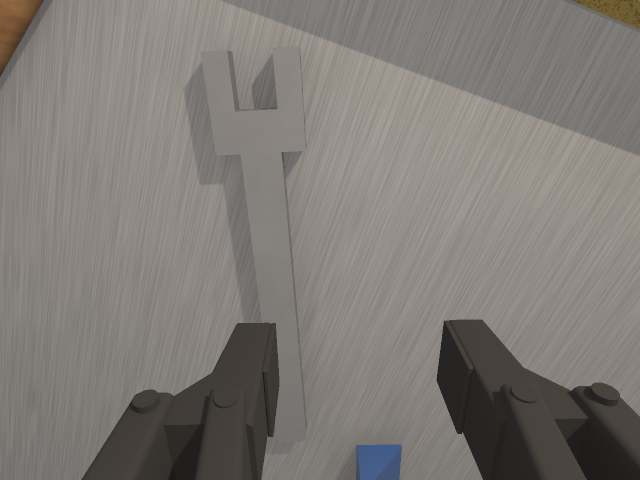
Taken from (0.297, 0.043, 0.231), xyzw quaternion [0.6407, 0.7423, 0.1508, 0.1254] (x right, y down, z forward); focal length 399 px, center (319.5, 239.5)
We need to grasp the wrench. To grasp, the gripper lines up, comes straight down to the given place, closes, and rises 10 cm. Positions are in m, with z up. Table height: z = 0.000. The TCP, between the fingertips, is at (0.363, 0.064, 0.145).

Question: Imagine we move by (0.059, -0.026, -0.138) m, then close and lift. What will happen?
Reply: It's held firmly, and lifts cleanly.
